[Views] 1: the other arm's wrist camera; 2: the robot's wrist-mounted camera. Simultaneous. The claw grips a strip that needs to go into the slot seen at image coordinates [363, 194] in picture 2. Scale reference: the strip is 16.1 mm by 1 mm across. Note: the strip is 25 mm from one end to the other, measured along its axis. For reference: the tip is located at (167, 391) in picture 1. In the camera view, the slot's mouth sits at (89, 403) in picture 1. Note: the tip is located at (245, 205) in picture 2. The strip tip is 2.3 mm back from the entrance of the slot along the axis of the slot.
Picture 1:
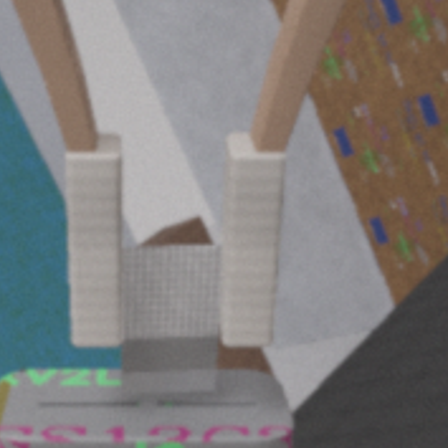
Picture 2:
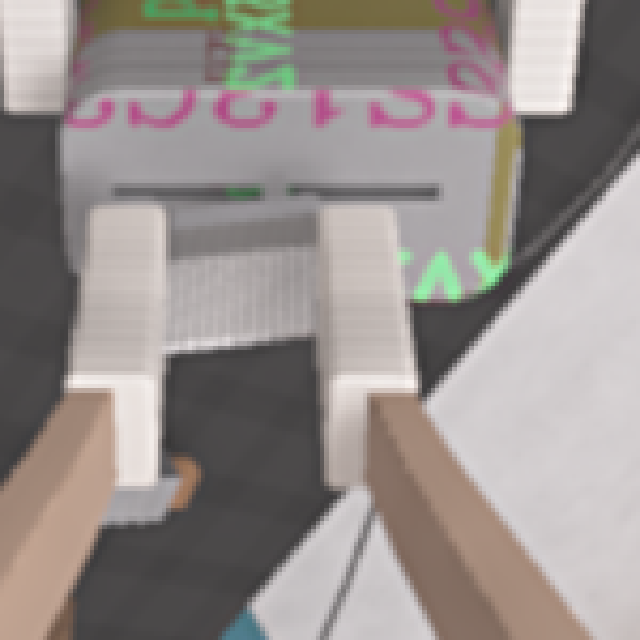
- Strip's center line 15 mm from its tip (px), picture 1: (171, 307)
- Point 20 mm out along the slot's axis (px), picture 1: (86, 290)
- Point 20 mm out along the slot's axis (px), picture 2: (374, 303)
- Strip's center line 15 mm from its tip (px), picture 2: (241, 283)
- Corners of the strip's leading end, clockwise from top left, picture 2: (174, 210), (316, 193), (317, 200), (175, 218)
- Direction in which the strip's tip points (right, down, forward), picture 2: [0.04, -0.56, 0.82]
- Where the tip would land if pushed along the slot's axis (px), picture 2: (245, 194)
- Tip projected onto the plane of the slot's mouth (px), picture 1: (167, 403)
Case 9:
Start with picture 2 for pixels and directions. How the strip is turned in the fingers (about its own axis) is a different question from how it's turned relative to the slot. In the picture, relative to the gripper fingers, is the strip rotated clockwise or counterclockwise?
It's rotated counterclockwise.
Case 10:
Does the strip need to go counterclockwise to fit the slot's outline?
No
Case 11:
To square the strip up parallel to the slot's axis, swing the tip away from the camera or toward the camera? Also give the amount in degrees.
Toward, 1.9 degrees
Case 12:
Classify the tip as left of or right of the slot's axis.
Left
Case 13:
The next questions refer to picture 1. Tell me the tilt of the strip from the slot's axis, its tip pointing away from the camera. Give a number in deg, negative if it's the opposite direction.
1.9
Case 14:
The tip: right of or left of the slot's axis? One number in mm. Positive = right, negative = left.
13
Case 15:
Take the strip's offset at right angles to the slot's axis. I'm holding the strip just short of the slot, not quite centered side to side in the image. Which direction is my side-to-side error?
Rightward.
